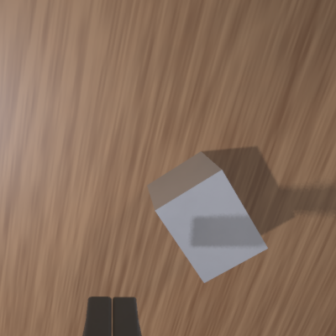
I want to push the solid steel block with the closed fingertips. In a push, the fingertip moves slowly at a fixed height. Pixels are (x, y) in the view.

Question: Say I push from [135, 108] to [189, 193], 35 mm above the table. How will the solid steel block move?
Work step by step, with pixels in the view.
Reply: In the view, it goes mostly down.
The center of mass is at [202, 214]. Projected to the push's height, it's at [207, 222].
The push's line passes through the center of mass.
Pushing down, through the center of mass, slides it with almost no turn.
Answer: It slides along with almost no turn.
